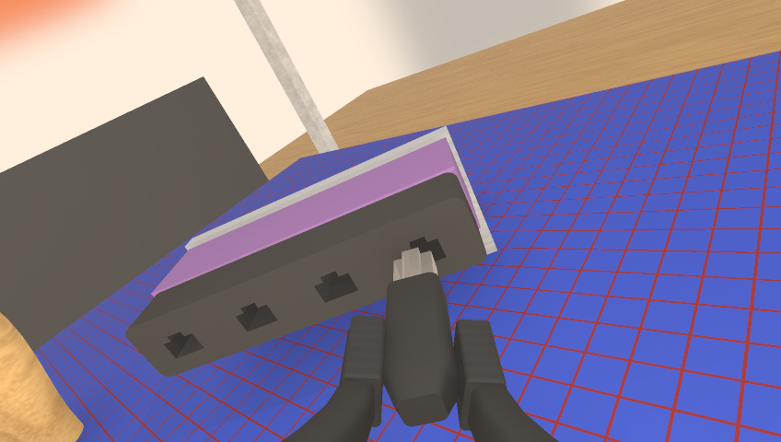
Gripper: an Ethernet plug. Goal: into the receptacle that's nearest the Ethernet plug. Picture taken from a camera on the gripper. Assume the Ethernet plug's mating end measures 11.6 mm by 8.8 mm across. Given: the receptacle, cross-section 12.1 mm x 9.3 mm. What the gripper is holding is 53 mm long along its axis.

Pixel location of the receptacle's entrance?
(423, 255)
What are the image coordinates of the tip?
(415, 264)
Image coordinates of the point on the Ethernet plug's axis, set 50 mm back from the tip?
(421, 397)
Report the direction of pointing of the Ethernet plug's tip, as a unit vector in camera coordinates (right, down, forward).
[0.03, -0.45, 0.89]
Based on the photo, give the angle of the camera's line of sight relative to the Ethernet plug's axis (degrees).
32°
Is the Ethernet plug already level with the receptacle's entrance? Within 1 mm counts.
yes
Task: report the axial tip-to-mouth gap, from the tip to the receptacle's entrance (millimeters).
0.5 mm
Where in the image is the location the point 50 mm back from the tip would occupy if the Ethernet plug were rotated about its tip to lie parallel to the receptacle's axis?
(421, 397)
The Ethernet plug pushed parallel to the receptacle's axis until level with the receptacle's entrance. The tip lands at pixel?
(415, 263)
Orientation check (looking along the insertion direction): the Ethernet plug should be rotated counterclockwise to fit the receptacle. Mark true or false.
True
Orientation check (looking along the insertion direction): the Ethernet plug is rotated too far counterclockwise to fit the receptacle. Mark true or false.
False
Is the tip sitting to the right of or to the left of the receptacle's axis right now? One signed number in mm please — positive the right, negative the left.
-2.5
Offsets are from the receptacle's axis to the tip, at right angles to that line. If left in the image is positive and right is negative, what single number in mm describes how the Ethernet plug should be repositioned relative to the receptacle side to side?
-2.5 mm
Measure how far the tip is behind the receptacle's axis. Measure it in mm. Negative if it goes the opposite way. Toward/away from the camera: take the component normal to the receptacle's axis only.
2.7
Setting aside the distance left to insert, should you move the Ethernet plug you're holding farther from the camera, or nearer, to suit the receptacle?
Nearer
